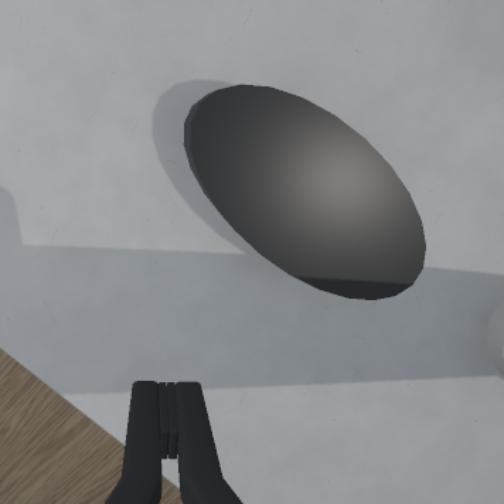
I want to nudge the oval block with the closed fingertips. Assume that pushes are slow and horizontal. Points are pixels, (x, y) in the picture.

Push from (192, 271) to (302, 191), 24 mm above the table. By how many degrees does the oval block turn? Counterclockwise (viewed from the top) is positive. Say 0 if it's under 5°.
0
